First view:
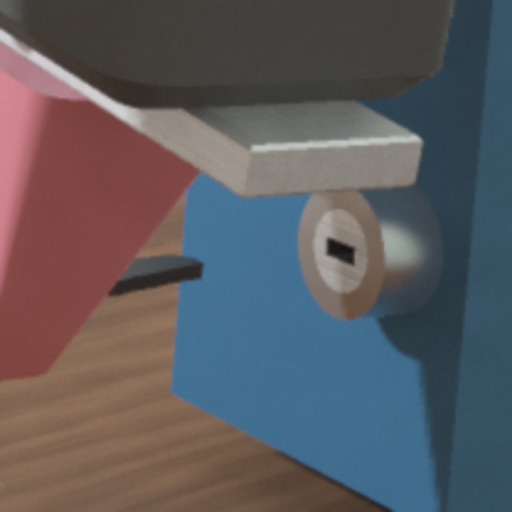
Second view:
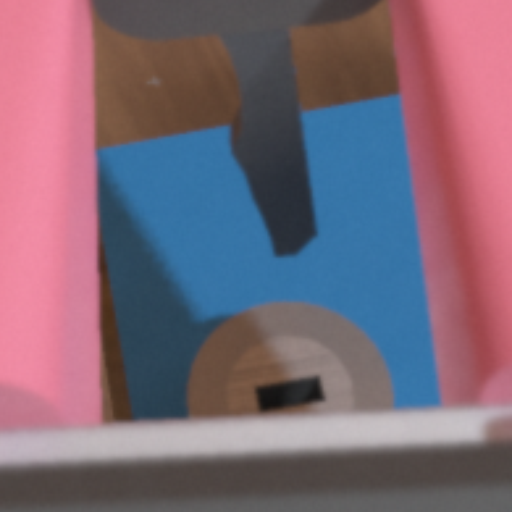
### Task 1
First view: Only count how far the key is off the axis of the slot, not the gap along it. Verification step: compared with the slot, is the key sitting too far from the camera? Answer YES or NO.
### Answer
YES
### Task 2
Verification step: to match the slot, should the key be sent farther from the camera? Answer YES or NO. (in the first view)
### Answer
NO
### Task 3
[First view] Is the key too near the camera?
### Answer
No
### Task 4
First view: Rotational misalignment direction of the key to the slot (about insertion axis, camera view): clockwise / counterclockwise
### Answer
clockwise
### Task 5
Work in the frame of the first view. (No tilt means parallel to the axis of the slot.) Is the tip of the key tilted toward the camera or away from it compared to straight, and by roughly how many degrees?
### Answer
Away from the camera, 3°
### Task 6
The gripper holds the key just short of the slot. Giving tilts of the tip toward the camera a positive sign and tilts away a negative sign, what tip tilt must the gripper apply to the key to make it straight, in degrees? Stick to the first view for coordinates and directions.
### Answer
+3°
